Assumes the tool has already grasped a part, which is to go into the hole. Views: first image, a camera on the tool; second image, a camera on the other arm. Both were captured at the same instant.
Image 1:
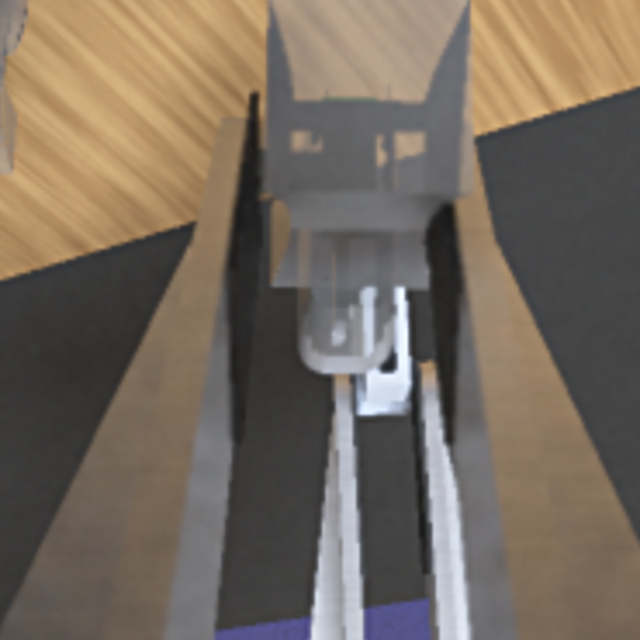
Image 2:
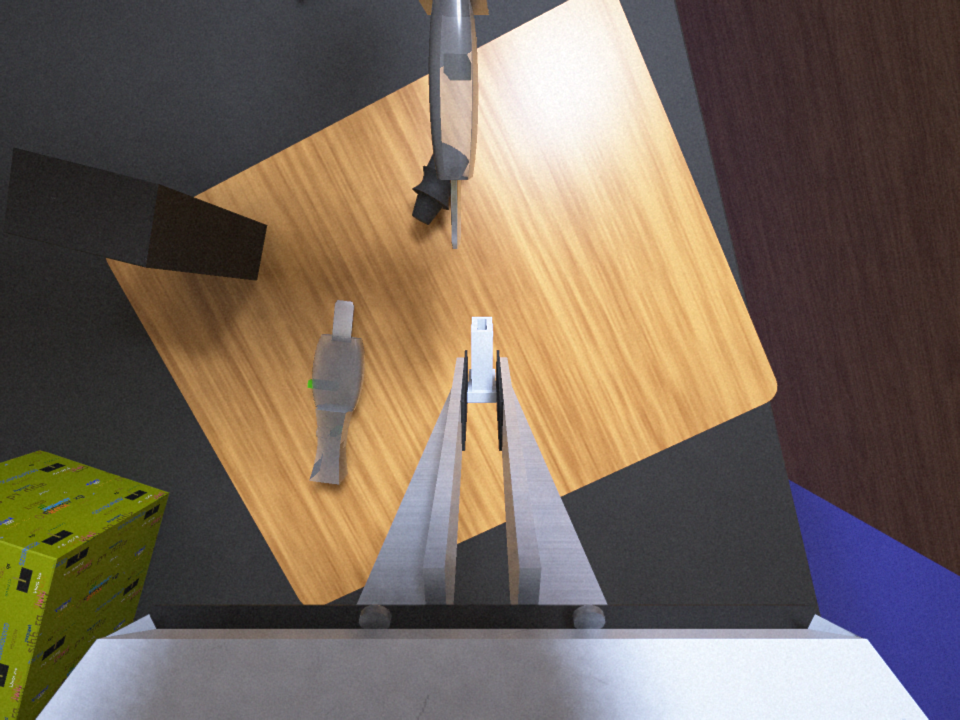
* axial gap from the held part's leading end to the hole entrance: 27.4 mm

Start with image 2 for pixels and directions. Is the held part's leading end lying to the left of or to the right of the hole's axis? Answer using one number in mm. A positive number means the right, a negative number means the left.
-8.5

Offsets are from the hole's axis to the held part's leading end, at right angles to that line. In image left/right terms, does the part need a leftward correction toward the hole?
No

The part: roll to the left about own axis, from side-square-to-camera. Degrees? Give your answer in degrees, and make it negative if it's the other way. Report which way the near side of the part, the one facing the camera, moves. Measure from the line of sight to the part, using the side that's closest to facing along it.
6.3
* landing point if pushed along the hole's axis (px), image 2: (458, 324)
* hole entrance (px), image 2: (482, 324)
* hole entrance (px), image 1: (386, 335)
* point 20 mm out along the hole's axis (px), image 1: (390, 314)
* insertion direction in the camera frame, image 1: [-0.04, 0.31, 0.95]

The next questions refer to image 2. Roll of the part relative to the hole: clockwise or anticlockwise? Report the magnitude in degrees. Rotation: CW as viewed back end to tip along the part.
clockwise, 3.3°
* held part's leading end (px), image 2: (456, 246)
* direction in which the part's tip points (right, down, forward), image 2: [-0.02, 0.91, 0.42]
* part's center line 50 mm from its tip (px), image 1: (347, 237)
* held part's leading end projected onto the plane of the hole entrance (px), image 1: (335, 338)
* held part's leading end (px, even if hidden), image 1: (337, 308)
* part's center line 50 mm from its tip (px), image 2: (455, 70)
